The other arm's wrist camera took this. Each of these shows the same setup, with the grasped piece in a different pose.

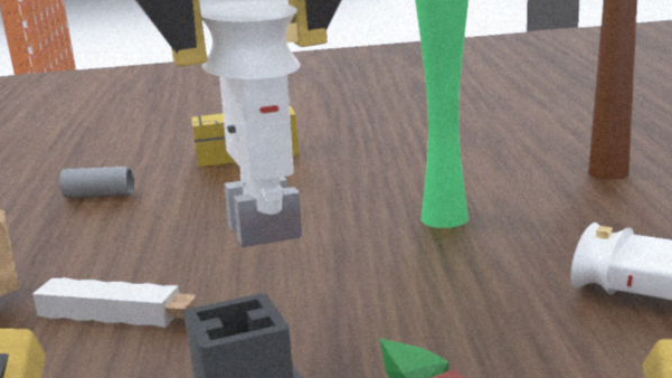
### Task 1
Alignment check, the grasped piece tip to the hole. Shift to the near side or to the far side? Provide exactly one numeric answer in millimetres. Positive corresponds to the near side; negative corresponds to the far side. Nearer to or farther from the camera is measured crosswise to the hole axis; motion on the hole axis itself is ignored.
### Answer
11.8
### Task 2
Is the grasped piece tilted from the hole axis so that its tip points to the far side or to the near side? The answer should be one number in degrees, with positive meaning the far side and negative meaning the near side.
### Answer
-1
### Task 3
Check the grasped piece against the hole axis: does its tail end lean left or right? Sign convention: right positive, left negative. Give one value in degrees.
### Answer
1
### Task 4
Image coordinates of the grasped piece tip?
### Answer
(264, 232)

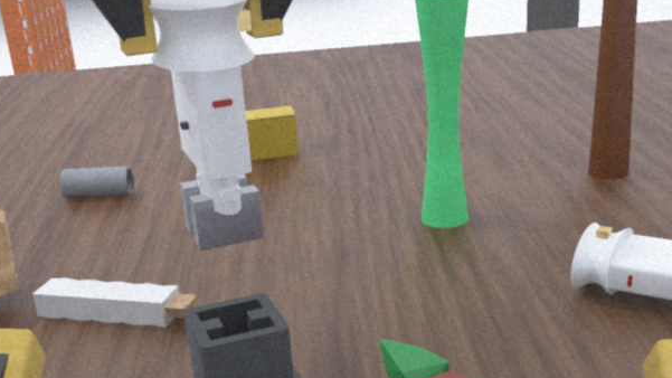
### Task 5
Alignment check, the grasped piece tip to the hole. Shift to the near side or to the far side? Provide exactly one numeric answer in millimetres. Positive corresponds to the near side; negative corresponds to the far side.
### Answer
0.0
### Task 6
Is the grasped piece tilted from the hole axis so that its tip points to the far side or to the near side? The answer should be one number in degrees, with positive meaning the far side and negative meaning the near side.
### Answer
0
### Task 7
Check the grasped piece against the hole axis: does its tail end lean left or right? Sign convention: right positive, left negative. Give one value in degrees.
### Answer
0
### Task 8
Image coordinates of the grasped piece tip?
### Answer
(224, 234)

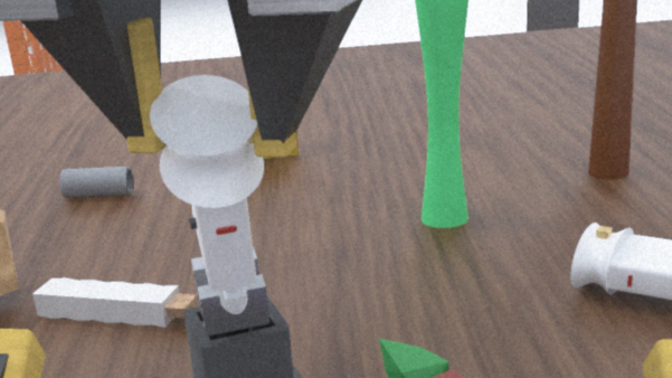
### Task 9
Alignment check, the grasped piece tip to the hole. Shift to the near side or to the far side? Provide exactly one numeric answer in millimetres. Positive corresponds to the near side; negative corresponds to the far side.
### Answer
-4.2
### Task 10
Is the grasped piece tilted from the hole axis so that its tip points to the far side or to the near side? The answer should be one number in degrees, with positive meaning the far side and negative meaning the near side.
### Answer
15
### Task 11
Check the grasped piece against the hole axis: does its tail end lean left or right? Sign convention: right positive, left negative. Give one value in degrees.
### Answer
-1
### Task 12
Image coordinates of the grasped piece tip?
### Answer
(233, 310)

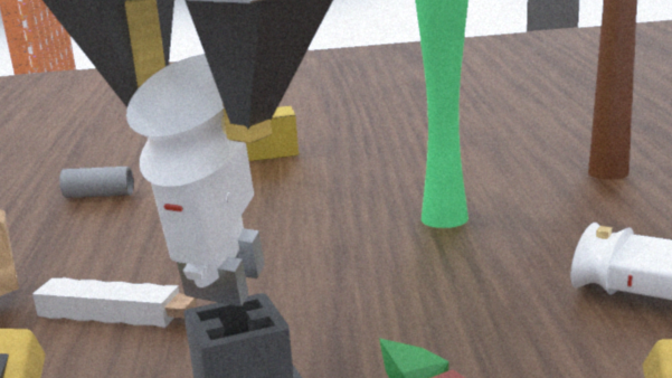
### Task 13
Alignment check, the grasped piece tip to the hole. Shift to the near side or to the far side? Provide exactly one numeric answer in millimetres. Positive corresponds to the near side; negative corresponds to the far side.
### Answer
5.6
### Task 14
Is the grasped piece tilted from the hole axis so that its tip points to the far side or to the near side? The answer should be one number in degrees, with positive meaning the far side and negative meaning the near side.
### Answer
17
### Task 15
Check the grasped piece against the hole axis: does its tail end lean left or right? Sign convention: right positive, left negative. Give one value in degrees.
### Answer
-3
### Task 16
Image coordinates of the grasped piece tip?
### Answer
(225, 282)

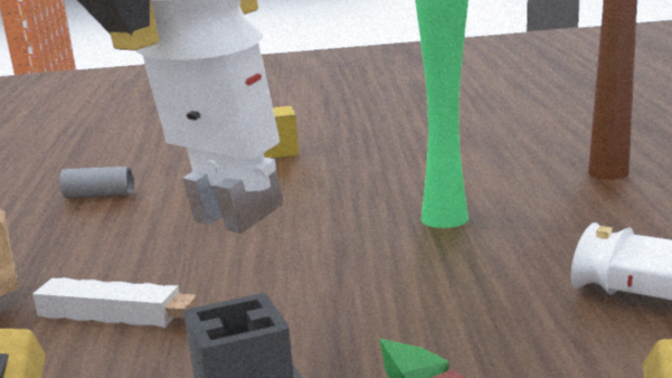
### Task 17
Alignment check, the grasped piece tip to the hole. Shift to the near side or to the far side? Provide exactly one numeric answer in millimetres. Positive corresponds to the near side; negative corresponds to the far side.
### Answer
0.0
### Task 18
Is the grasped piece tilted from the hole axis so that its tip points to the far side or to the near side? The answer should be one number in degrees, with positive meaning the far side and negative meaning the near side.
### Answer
6
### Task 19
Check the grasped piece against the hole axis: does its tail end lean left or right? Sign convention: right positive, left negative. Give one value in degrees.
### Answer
-7
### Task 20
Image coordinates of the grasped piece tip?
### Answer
(239, 213)

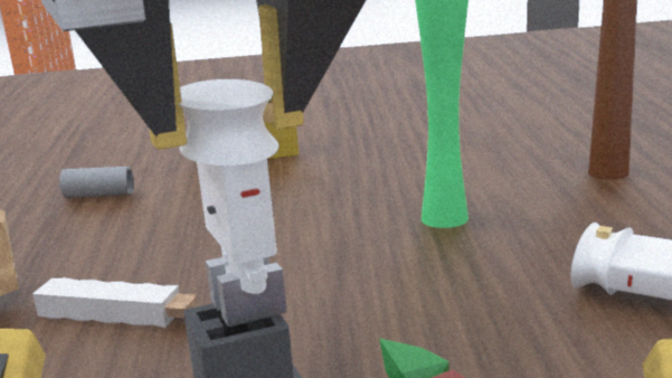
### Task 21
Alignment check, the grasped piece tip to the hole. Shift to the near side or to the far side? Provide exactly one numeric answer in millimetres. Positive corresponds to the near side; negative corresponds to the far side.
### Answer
2.5
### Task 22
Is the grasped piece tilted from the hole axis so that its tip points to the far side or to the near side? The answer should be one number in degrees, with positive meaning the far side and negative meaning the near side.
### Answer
-1
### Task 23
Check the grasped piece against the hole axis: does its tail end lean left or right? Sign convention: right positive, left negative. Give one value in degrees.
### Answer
0
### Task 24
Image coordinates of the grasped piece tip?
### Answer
(248, 308)

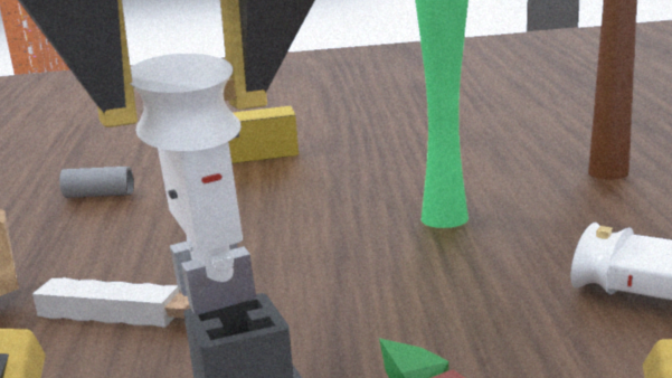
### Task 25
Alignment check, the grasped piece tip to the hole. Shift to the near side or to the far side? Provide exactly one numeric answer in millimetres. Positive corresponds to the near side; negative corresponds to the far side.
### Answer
-4.2
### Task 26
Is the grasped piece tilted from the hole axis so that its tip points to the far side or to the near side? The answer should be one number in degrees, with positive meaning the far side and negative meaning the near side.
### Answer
3
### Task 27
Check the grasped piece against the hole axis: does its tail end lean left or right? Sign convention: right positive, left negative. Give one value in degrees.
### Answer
-2
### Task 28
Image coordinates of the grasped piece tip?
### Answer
(216, 293)
